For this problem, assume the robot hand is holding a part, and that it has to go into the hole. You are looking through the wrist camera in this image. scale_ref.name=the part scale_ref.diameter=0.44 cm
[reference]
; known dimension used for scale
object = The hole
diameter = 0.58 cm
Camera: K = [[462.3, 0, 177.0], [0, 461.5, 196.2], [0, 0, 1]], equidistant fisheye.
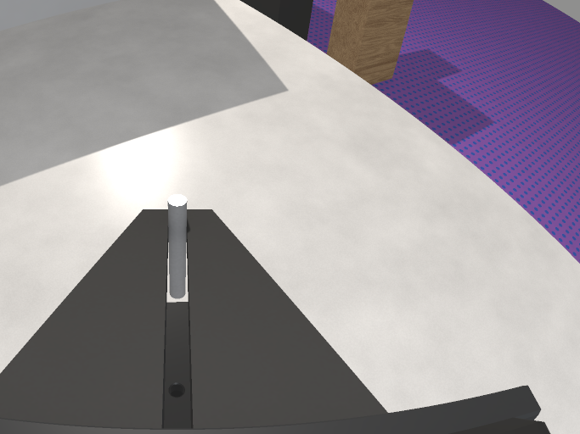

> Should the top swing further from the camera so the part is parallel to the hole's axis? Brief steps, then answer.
If it were straight, the part would be seen about 32° from end-on
It's seen about 40° from end-on
Its top leans 40 - 32 = 8° further from the camera, so its tip points nearer to the camera
So: No
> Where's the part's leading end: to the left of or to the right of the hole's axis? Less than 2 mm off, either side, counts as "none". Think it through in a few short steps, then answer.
Tip at (177, 292), hole at (176, 390)
Gap along the axis ≈ 70.5 mm
Pushed straight in, it lands at (177, 383)
Its miss has a component of 0.7 px to the right
Scale that way ≈ 2.47 px/mm
Offset = 0.7 / 2.47 = 0.3 mm
So: none
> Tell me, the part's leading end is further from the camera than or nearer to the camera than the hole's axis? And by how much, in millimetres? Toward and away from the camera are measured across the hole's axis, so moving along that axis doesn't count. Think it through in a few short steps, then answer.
Tip at (177, 292), hole at (176, 390)
Gap along the axis ≈ 70.5 mm
Pushed straight in, it lands at (177, 383)
Its miss has a component of 7.1 px further from the camera
Scale that way ≈ 2.24 px/mm
Offset = 7.1 / 2.24 = 3.2 mm
So: 3.2 mm further
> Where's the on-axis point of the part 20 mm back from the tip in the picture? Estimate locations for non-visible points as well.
(177, 241)
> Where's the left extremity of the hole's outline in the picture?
(169, 390)
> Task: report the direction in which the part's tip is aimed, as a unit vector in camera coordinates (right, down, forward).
[0.00, 0.78, 0.62]
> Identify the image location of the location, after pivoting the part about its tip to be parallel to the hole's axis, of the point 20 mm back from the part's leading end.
(177, 249)
